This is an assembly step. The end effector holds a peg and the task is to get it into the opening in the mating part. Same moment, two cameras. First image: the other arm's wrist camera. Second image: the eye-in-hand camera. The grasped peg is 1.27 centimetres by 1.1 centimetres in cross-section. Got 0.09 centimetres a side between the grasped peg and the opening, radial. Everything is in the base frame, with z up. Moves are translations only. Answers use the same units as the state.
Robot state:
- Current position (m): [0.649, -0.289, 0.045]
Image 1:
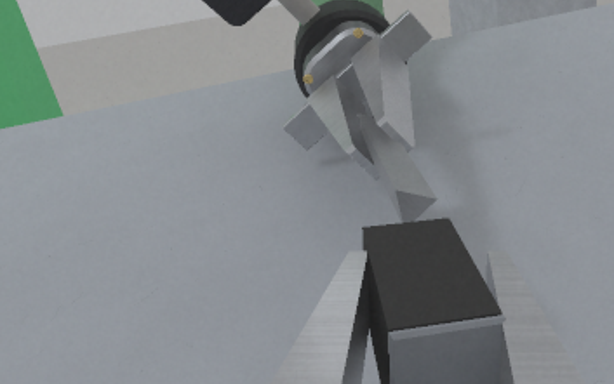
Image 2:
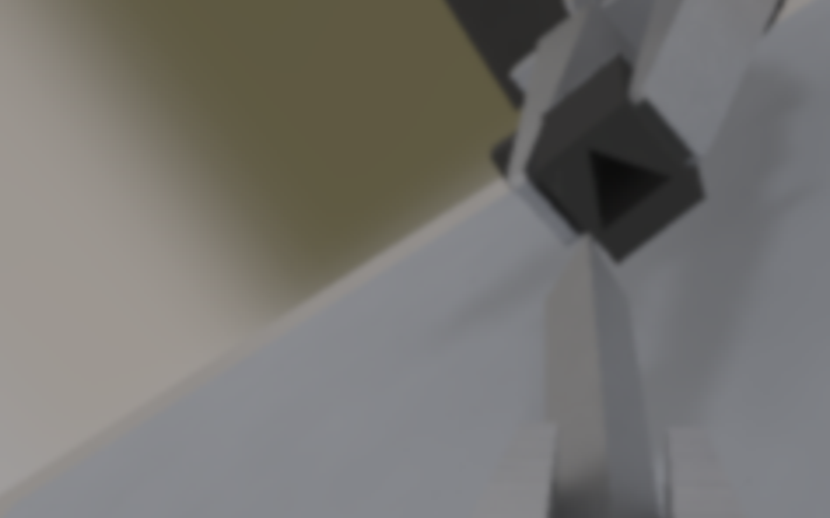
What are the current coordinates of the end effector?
[0.649, -0.289, 0.045]
